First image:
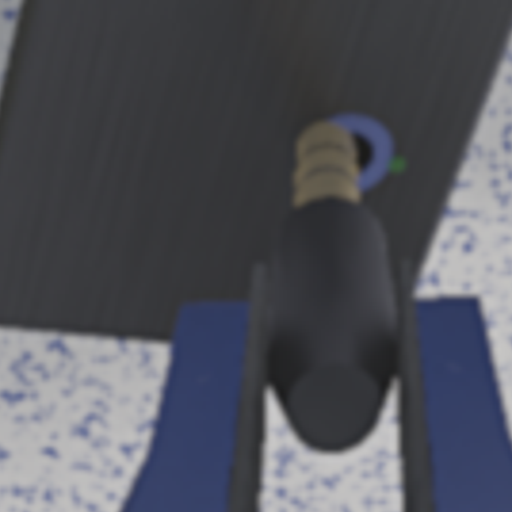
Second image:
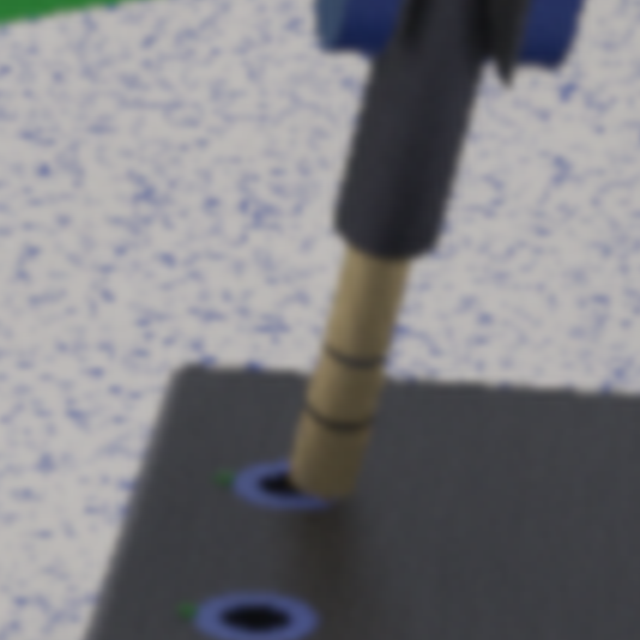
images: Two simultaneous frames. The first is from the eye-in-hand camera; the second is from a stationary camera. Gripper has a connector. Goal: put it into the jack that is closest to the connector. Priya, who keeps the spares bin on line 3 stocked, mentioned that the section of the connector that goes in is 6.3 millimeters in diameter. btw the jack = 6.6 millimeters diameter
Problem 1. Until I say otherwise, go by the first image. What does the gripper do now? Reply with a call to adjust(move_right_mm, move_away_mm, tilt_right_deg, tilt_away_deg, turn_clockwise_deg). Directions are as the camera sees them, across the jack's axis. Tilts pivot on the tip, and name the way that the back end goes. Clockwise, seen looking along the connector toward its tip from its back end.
adjust(2.1, 2.3, 3, 18, 0)
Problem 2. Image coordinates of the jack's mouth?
(346, 155)
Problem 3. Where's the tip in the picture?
(325, 146)
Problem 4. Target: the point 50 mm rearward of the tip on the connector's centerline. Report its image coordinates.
(332, 354)
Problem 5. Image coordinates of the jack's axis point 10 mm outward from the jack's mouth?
(358, 208)
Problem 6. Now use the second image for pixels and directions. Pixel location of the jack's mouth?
(290, 485)
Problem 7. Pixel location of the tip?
(320, 485)
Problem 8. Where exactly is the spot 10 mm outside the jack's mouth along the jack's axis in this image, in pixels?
(295, 386)
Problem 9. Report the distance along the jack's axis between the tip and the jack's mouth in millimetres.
0.8 mm
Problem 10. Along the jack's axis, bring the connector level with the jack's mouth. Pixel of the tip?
(320, 492)
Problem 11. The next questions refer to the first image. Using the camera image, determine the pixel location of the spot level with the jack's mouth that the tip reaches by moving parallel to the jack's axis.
(325, 142)
